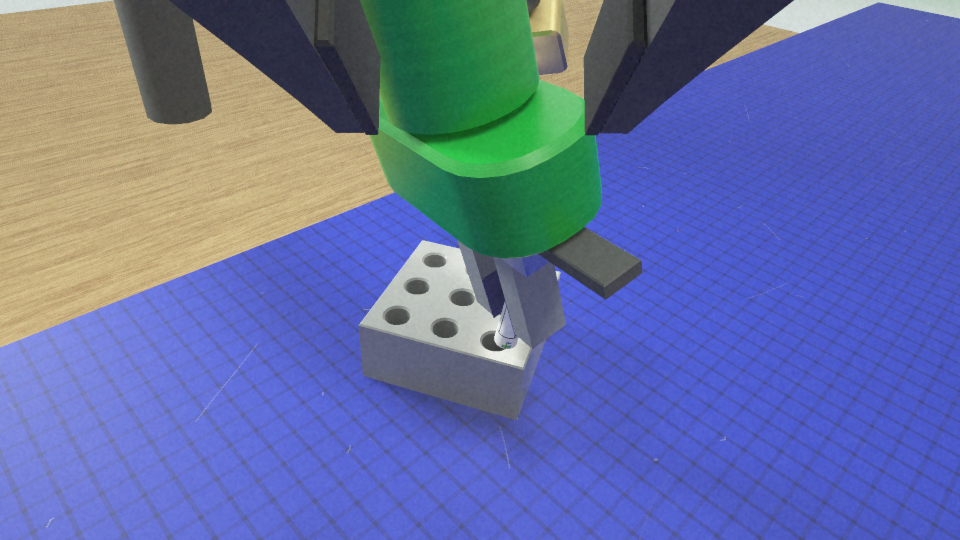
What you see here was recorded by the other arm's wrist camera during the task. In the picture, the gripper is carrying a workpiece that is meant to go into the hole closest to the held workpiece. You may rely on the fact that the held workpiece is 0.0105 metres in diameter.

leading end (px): (505, 340)
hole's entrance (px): (495, 340)
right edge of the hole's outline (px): (508, 342)
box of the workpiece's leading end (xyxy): [494, 331, 516, 349]
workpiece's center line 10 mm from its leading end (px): (510, 325)
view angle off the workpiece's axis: 42°
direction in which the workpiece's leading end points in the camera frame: [-0.17, 0.72, 0.67]
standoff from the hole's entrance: 2 mm
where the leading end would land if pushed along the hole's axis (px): (505, 344)
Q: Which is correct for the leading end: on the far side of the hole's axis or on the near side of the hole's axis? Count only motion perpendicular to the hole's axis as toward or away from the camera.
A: near side
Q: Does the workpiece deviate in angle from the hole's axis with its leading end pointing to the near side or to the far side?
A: far side
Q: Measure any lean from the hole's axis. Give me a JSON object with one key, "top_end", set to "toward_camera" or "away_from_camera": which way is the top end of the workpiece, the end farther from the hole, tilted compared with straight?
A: {"top_end": "toward_camera"}
